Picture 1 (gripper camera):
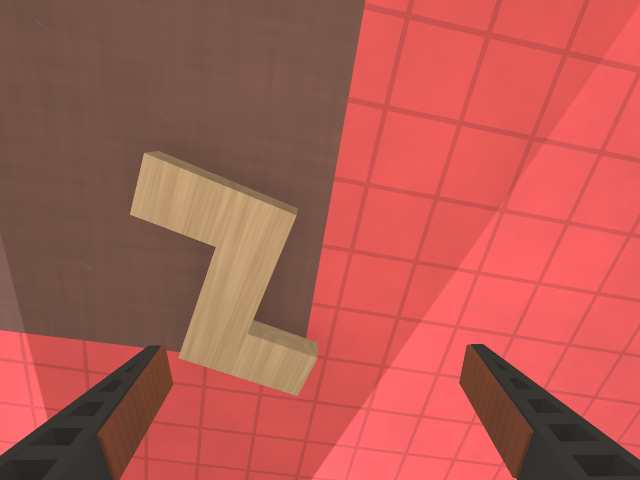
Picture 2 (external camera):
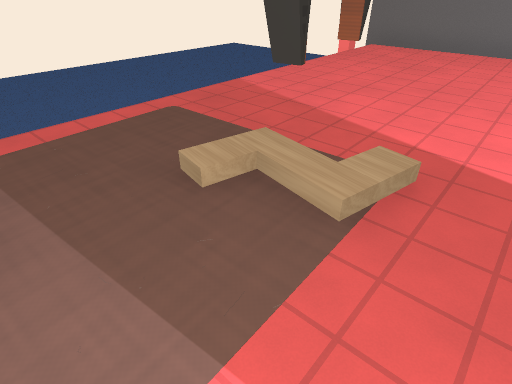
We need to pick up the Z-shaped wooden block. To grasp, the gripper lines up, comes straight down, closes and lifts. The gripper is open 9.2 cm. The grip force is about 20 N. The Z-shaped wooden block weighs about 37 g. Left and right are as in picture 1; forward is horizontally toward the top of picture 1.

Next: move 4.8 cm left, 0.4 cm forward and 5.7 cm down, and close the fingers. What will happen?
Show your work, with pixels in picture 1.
Open fingertips: (123, 274) and (313, 274)
Their height above the table: 0.8 cm
Way in: clear.
The fingers overlap it by 0.5 cm from their tips.
Width at the pads: 3.4 cm
Once gripped, the pads press on it about 10° from head-on.
Weight: about 37 g
Center of mass: (235, 286), 0.8 cm horizontally from the middle of where it's gripped
The pads can hold that.
Answer: It's held firmly, and lifts cleanly.

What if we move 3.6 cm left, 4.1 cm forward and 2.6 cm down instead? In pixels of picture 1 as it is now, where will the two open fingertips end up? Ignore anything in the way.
(79, 216) and (343, 216)

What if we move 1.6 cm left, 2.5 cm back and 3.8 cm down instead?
(182, 348) and (383, 347)
